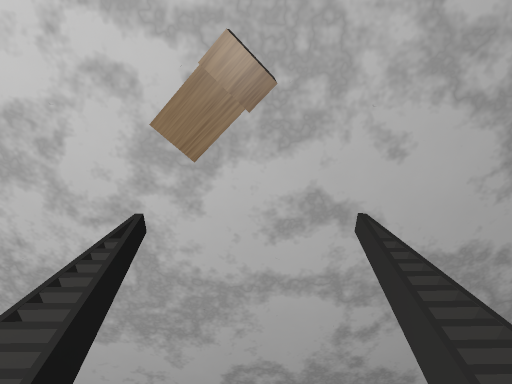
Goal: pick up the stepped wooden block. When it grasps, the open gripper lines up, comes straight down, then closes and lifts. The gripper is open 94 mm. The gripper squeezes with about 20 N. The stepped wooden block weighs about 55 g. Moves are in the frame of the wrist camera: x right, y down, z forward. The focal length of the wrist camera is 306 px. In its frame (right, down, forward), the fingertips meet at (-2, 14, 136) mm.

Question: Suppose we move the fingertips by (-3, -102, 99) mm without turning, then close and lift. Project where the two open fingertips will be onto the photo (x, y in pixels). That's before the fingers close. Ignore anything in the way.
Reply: (188, 76) and (310, 77)

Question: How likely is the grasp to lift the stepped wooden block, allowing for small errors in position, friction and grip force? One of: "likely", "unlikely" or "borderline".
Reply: likely
